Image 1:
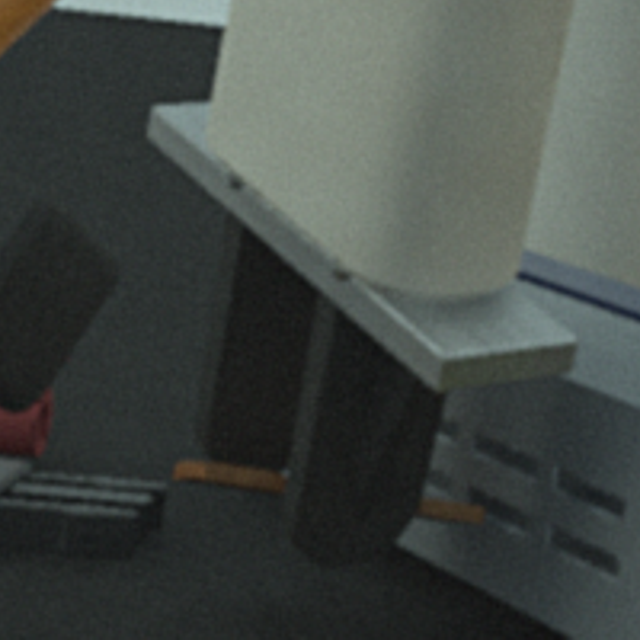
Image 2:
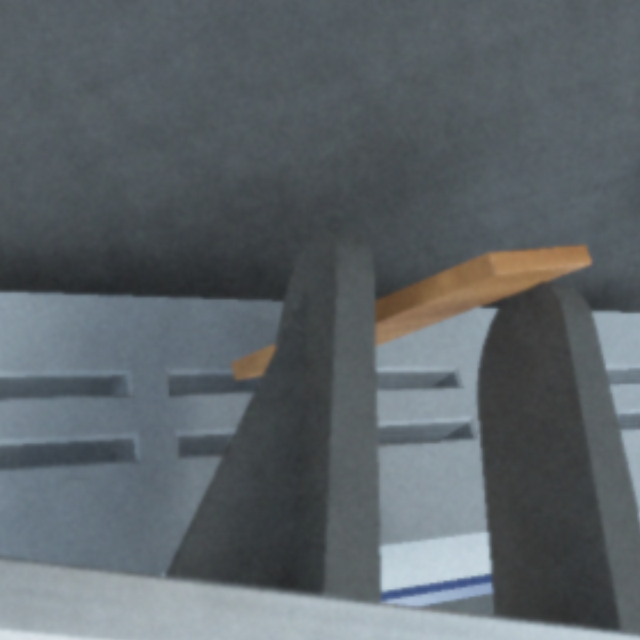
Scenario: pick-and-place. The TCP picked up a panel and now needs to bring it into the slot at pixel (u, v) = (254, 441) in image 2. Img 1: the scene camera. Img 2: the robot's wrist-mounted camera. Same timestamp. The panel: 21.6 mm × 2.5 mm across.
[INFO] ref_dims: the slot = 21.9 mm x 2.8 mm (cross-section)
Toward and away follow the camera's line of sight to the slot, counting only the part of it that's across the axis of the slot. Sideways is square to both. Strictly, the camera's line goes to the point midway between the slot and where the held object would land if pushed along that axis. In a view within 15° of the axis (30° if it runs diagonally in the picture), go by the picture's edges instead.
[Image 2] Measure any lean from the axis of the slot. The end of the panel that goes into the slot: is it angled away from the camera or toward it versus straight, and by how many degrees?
Toward the camera, 6°
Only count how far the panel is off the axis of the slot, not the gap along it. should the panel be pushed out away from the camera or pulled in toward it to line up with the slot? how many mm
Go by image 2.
pulled in toward the camera, 11.4 mm
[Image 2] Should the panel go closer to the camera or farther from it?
Closer
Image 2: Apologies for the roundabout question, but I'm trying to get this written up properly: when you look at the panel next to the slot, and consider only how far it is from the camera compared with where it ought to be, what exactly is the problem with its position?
It's too far from the camera
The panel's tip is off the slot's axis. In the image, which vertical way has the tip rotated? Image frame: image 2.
Up
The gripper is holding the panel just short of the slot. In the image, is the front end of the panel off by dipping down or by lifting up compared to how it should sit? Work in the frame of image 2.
up
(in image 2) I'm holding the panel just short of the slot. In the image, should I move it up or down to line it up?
down
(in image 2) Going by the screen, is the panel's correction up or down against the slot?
The correction is down on the screen.
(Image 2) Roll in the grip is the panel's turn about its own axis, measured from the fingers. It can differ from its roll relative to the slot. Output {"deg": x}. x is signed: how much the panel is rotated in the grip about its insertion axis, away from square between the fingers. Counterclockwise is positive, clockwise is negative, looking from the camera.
{"deg": 26}
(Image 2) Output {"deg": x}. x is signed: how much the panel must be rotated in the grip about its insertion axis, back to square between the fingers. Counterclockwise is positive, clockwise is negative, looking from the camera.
{"deg": -26}
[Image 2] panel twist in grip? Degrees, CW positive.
-26°
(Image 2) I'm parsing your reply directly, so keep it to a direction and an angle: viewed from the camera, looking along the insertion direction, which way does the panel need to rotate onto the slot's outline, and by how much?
clockwise 12°
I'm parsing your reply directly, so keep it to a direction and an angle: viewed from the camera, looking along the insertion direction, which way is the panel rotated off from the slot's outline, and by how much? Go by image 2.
counterclockwise 12°
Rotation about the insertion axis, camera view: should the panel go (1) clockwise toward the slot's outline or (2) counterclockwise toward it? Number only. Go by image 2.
1
